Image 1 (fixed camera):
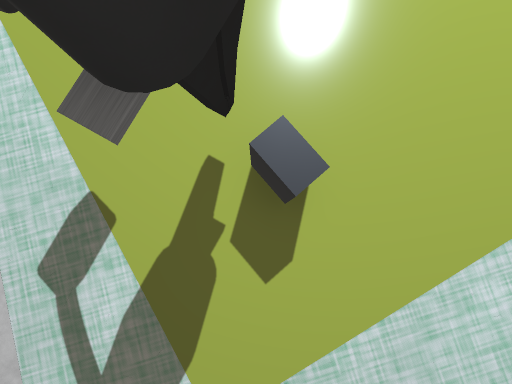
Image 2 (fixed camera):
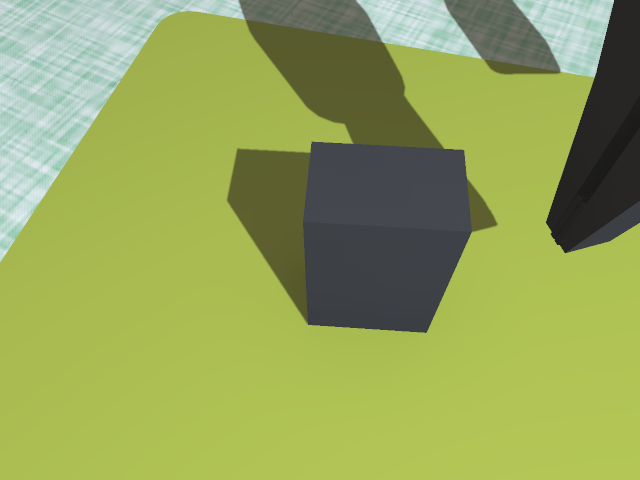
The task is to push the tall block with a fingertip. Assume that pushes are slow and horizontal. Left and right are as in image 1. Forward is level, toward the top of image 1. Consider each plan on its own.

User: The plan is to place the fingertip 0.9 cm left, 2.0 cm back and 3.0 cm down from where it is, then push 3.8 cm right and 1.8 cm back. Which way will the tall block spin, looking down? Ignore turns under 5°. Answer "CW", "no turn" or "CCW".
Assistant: no turn

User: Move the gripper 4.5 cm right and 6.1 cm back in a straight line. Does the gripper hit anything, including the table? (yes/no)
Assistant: yes

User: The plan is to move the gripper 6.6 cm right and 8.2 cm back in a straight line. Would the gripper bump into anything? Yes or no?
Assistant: Yes
